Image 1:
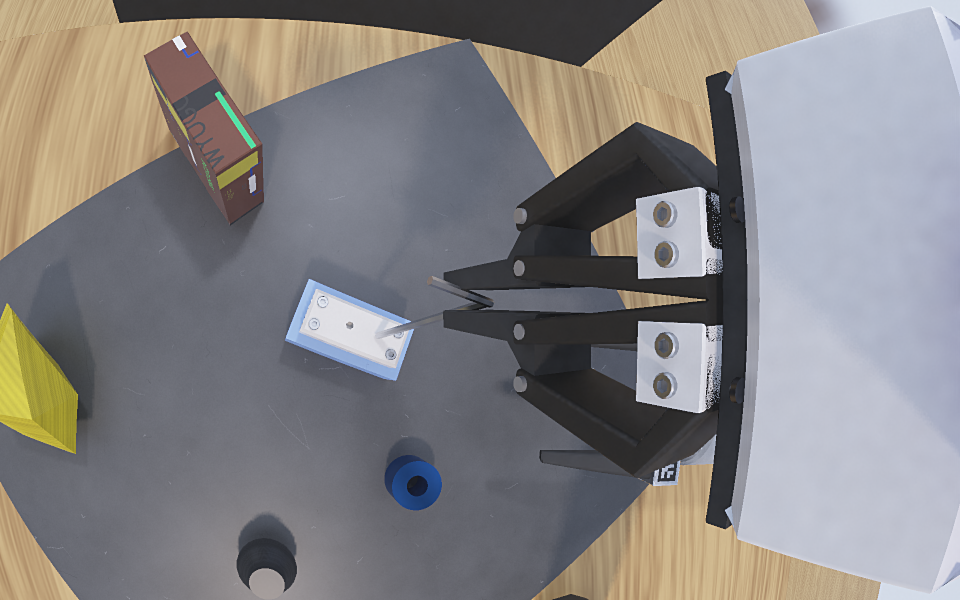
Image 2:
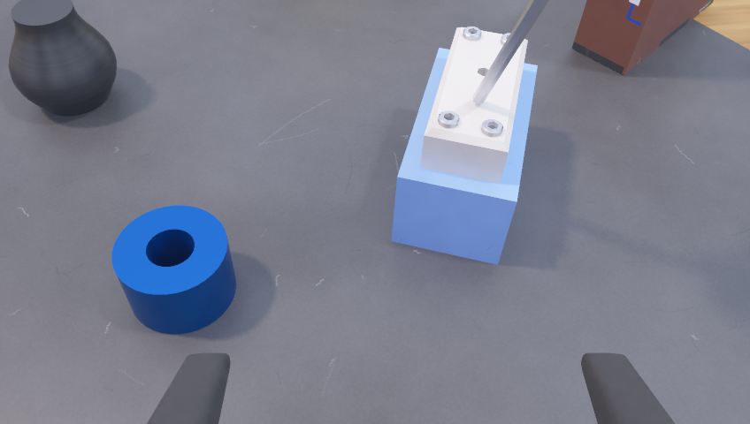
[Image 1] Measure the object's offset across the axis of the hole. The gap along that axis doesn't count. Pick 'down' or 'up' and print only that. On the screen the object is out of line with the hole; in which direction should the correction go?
up
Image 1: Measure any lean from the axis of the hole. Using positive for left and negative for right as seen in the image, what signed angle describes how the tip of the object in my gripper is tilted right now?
19.2°
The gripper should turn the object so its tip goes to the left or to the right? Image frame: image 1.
So the tip goes to the right.
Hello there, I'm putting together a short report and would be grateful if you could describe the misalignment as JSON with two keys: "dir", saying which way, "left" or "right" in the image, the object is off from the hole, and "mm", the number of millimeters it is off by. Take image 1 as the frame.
{"dir": "right", "mm": 14.3}
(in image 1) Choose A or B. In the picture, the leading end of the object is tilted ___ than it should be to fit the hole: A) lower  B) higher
A
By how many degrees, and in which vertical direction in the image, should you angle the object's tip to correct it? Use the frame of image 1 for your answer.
6.8° up
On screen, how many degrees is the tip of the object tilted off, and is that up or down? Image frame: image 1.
6.8°, down
